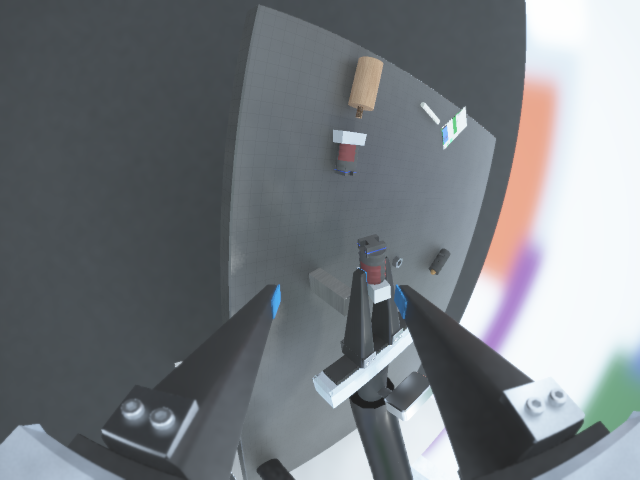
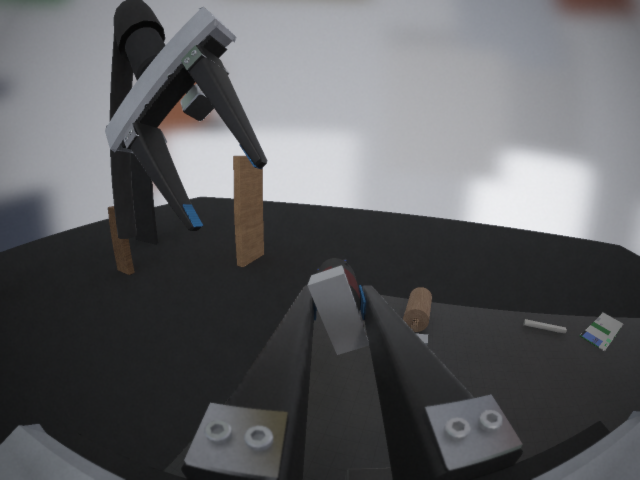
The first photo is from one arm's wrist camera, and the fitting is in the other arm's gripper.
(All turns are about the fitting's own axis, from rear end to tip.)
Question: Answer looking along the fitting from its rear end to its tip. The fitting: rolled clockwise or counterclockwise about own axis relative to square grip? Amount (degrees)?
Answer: 20 degrees counterclockwise
